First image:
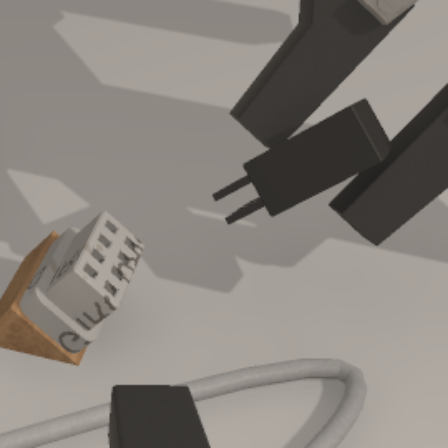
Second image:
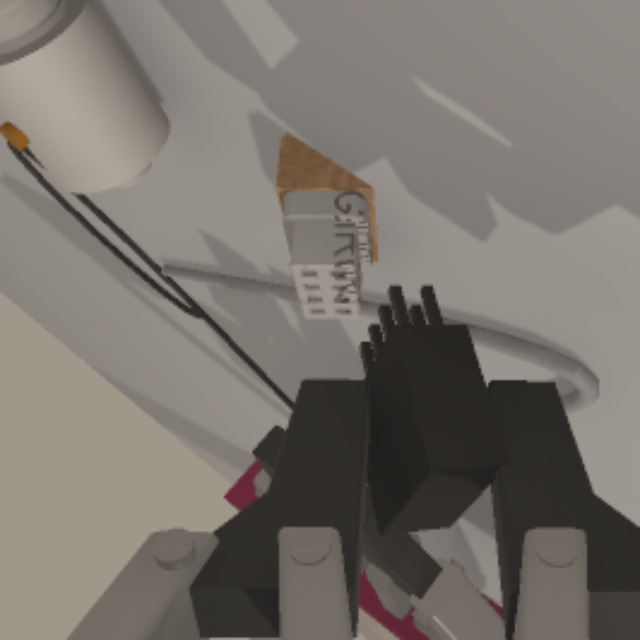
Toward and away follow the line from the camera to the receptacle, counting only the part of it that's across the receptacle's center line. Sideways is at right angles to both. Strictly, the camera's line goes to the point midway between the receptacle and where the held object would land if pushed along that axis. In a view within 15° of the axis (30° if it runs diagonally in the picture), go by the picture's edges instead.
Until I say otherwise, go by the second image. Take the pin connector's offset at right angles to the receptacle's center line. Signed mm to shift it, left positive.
11.3 mm
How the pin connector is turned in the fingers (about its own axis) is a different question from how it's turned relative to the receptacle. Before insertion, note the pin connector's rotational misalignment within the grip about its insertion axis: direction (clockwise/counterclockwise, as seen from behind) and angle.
Clockwise, 19°
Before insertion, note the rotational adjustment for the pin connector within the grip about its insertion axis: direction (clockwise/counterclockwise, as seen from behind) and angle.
Counterclockwise, 19°
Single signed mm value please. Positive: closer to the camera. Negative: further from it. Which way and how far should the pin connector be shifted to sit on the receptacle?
-21.4
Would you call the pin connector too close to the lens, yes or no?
Yes
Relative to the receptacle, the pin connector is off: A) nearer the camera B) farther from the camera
A
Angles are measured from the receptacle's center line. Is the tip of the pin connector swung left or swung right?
It's swung left.
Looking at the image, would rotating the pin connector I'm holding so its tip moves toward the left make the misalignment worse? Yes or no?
Yes
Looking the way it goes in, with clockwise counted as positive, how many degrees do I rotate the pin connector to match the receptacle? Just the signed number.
-20
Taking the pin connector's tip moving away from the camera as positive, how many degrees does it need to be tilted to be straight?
-8°
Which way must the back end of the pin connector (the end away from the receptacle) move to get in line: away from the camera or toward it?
Away from the camera
